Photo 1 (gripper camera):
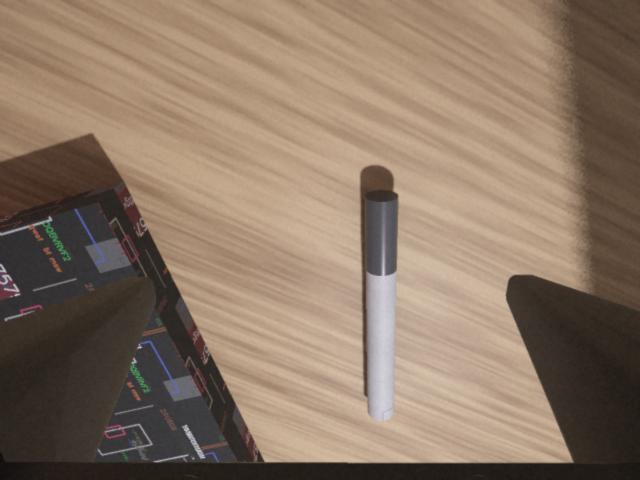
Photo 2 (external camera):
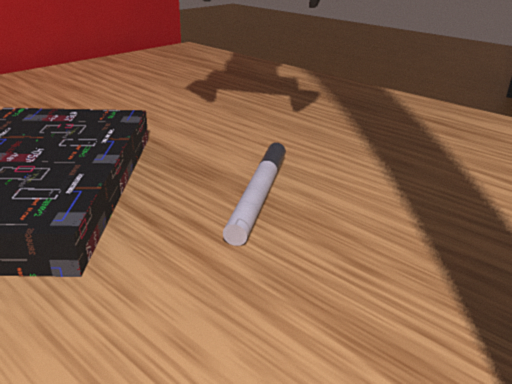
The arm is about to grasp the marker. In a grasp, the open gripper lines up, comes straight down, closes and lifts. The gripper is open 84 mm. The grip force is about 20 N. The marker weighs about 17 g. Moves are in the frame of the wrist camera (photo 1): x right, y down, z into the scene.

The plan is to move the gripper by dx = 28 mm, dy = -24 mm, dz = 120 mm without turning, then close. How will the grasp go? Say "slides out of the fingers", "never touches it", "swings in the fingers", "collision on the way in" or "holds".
holds
